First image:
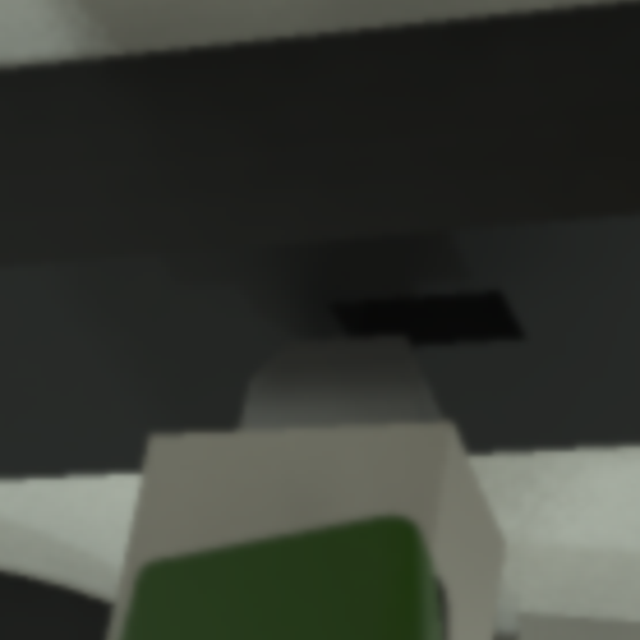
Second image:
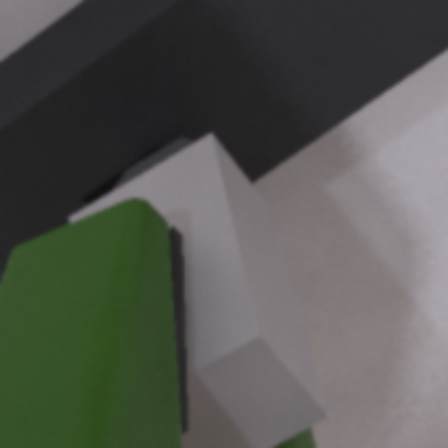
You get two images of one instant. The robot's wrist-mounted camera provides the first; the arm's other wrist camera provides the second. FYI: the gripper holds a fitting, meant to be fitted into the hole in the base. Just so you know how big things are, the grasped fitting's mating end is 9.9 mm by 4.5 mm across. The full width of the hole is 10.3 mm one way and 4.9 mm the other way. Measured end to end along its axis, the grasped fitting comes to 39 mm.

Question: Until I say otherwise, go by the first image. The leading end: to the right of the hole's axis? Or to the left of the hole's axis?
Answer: Left
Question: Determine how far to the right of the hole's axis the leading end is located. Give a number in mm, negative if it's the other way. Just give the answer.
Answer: -3.7
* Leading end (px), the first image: (353, 355)
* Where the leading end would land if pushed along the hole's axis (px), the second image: (161, 157)
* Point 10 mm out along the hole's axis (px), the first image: (401, 475)
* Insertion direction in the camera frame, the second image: [-0.16, -0.55, 0.82]
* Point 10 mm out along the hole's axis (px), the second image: (141, 239)
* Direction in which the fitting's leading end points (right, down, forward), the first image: [0.10, -0.85, 0.52]
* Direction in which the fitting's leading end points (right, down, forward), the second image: [-0.16, -0.59, 0.79]
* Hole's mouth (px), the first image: (427, 321)
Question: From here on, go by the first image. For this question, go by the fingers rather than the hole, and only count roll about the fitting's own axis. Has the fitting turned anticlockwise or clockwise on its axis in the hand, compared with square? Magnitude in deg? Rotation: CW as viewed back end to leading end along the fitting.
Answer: Clockwise, 1°
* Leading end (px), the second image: (162, 163)
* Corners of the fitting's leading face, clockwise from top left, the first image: (287, 341), (405, 335), (420, 368), (304, 374)
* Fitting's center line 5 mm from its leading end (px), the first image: (341, 428)
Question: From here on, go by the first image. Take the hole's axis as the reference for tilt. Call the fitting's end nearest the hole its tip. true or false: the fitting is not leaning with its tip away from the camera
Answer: false
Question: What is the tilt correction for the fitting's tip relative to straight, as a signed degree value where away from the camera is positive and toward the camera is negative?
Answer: -3°
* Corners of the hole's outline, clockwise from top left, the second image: (80, 199), (157, 145), (184, 175), (109, 227)
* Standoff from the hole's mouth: 1.3 mm
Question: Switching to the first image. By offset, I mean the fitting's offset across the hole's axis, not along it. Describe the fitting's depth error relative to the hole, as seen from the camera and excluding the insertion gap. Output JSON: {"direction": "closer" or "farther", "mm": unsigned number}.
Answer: {"direction": "farther", "mm": 2.9}
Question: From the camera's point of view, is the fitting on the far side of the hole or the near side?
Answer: The far side
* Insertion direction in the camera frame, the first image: [0.12, -0.87, 0.47]
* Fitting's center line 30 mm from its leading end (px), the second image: (197, 352)
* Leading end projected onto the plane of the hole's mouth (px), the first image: (357, 336)
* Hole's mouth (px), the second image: (132, 187)
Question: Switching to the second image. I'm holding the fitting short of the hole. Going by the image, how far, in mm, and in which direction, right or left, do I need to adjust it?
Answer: 3.6 mm, left
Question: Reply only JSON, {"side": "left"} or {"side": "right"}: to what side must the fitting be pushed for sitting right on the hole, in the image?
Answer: {"side": "left"}
